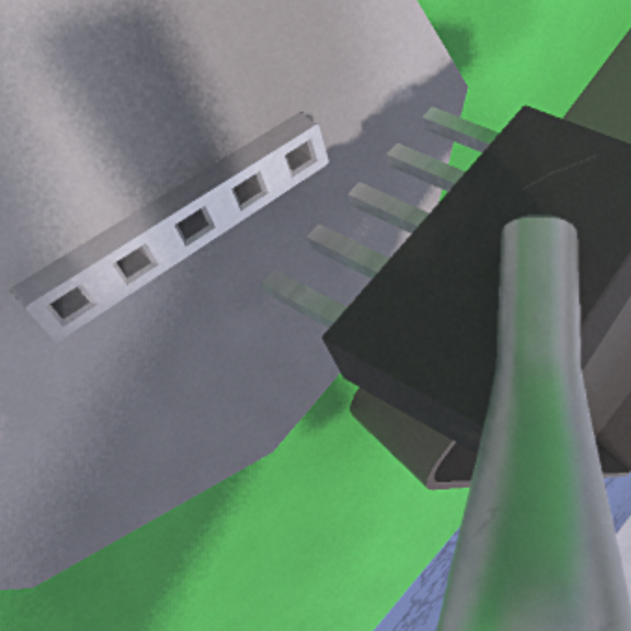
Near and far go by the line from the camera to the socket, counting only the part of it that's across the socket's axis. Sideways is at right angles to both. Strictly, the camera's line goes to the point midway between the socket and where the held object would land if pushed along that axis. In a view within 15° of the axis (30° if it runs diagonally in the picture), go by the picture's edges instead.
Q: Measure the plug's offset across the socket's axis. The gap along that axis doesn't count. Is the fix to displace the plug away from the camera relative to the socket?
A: No

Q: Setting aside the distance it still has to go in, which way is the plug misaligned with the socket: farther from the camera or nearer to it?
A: Farther

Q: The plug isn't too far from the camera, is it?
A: Yes, it is.

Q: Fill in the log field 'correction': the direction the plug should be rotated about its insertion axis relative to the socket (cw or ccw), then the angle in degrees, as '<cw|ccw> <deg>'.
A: cw 3

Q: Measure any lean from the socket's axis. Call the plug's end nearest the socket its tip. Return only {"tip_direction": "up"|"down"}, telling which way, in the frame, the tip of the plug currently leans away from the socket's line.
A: {"tip_direction": "down"}

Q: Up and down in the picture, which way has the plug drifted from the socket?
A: Up

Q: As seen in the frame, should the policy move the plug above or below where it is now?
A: Below
